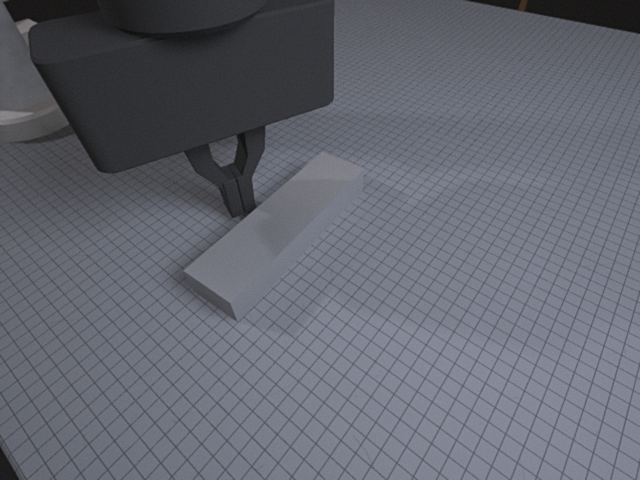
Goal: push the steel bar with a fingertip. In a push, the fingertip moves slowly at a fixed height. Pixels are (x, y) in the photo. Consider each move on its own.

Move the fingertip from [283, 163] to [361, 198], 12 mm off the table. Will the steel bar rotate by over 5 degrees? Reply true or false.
true

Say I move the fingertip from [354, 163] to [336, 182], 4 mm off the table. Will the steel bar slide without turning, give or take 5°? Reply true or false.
true

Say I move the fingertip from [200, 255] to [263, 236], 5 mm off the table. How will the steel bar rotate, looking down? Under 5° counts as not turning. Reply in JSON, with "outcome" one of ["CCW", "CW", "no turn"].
{"outcome": "CCW"}

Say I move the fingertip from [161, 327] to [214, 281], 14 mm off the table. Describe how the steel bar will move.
It slides along with almost no turn.

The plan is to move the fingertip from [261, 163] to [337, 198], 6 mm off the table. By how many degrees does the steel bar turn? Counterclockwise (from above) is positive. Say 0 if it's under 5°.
-27

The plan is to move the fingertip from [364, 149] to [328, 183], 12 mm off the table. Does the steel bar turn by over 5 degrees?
No.

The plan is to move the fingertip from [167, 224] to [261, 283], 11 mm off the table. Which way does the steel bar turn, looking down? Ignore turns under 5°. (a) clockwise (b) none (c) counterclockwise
c

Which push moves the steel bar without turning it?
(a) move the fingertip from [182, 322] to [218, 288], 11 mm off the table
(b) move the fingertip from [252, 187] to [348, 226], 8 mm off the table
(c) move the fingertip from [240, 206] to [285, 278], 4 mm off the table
(a)

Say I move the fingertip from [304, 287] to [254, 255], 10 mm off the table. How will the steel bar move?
It slides, and turns clockwise by about 20° (seen from above).

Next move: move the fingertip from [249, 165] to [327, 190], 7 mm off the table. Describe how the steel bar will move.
It slides, and turns clockwise by about 20° (seen from above).

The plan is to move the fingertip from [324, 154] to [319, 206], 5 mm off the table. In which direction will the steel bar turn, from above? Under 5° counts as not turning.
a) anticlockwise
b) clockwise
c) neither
b
